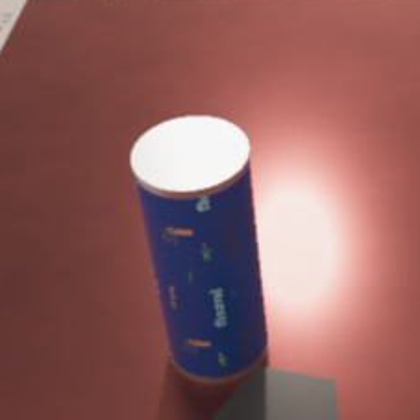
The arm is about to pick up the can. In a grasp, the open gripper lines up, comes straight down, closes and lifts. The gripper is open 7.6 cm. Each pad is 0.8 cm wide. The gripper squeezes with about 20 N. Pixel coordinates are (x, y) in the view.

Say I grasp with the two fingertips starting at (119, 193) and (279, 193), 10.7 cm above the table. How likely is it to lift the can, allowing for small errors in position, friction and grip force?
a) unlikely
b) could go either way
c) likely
c
